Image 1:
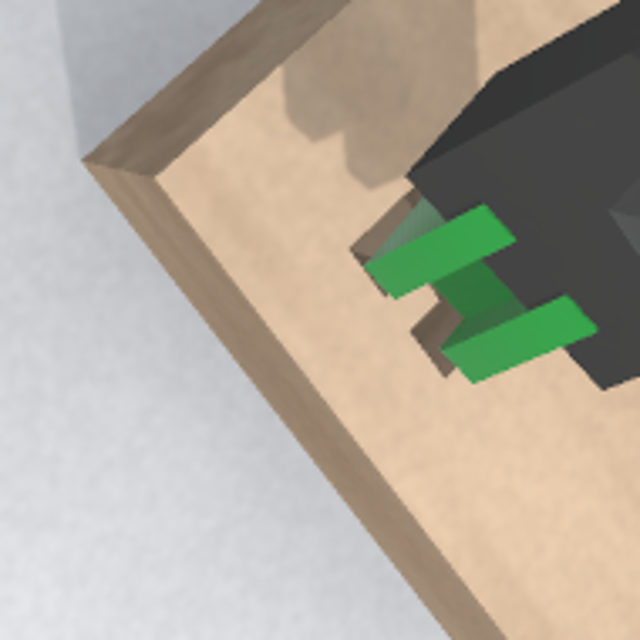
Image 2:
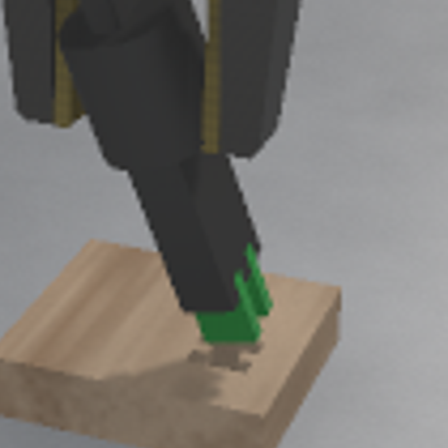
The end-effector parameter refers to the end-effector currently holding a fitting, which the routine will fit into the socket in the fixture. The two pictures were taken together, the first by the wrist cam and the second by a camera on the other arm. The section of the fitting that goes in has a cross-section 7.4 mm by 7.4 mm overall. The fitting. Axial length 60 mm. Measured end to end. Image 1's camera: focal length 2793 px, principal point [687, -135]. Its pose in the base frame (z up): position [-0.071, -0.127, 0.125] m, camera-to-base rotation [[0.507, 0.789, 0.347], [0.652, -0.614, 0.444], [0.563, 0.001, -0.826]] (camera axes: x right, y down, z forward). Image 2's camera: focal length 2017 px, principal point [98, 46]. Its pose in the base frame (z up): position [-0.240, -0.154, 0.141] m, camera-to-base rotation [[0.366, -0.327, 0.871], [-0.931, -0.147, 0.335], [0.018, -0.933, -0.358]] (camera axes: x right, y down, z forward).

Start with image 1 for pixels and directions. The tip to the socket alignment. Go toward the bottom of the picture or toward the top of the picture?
up

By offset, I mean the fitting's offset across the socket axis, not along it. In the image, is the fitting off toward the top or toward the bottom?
Bottom

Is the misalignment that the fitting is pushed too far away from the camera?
No

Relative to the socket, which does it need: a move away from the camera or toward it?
away

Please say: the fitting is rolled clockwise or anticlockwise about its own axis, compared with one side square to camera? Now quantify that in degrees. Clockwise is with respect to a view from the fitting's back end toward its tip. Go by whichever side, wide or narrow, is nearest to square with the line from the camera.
21 degrees anticlockwise

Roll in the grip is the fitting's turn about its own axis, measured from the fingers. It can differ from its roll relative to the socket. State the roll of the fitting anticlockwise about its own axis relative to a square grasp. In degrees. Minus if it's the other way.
2

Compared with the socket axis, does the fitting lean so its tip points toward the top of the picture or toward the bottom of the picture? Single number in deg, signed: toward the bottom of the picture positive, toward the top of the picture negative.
21

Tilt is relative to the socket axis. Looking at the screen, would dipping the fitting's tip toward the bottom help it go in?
No
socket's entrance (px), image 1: [458, 254]
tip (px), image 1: [460, 272]
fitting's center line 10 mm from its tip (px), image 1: [579, 215]
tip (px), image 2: [239, 325]
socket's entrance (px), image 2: [225, 352]
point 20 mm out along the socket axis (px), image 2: [231, 215]
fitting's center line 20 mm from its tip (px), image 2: [193, 202]
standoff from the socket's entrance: 5.5 mm
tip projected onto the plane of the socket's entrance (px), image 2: [237, 362]
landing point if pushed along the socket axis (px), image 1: [402, 258]

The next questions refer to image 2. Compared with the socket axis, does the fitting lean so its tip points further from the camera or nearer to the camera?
further

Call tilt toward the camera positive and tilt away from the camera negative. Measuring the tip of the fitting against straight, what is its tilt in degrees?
-10°
